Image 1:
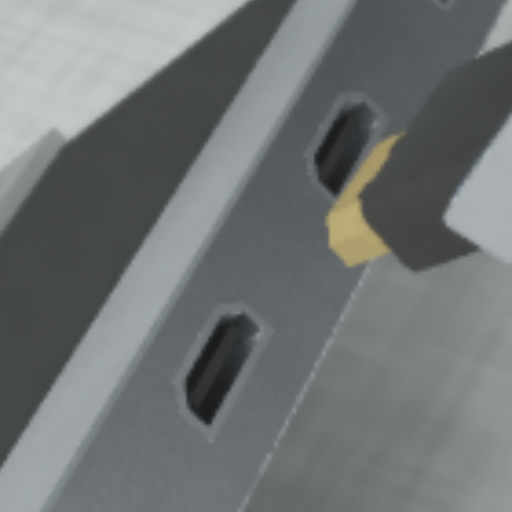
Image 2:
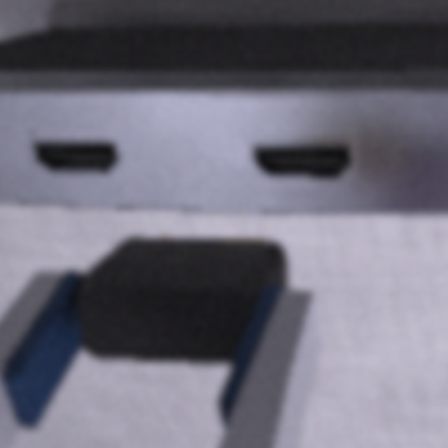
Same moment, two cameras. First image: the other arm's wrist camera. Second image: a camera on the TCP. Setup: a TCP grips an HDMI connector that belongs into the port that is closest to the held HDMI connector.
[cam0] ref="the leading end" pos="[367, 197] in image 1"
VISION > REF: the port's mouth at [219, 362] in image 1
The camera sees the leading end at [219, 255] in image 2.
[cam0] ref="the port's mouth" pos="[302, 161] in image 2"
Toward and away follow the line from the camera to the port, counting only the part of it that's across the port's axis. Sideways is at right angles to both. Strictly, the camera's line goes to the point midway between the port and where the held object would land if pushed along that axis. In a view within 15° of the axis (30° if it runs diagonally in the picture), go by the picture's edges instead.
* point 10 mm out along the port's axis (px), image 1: [281, 328]
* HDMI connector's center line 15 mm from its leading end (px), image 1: [479, 150]
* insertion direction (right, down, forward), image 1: [-0.56, 0.32, 0.76]
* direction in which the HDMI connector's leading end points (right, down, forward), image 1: [-0.54, 0.18, 0.82]
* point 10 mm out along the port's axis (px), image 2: [282, 178]
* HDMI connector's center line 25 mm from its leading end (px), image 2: [171, 315]
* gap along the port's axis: 26.8 mm
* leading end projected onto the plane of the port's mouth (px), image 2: [281, 199]
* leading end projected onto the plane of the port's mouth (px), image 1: [193, 303]
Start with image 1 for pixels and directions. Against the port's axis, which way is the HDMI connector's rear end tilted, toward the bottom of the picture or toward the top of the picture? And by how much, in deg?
down, 6 degrees
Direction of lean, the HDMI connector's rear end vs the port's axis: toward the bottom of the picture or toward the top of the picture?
down
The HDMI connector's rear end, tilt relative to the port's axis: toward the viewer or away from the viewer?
toward
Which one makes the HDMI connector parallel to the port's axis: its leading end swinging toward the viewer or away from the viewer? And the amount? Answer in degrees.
toward, 6 degrees
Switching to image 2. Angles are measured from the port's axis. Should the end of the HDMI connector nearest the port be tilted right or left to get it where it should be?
right
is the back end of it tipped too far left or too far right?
right
